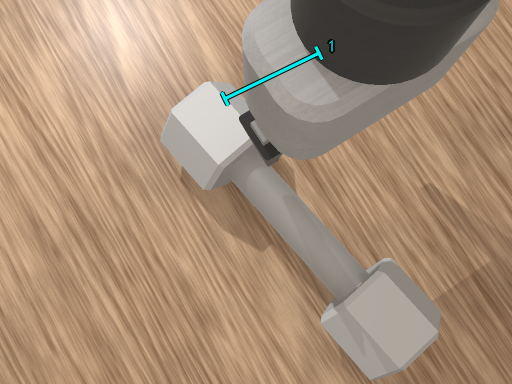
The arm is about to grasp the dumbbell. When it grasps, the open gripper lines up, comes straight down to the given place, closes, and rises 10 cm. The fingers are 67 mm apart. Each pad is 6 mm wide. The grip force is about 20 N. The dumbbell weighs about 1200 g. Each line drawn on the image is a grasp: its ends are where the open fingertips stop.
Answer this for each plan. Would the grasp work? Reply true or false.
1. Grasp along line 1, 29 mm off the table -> false
